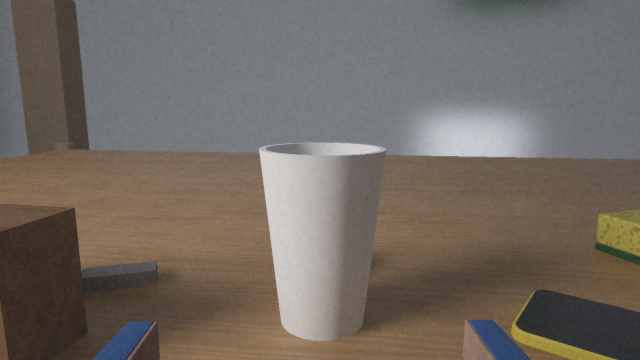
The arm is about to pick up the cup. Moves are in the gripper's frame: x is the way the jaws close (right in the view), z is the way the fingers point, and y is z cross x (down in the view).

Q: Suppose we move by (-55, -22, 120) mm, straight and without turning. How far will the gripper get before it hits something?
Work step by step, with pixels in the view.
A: Path of the gripper's tip: (312, 339) to (216, 190)
Height above the table: 62 mm to 84 mm
After 106 mm, a finger hits the cup at (332, 197).
Answer: About 106 mm

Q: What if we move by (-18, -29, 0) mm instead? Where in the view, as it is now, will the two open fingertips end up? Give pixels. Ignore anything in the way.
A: (92, 251) and (410, 250)

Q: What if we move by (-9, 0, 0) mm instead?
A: (129, 340) and (434, 338)
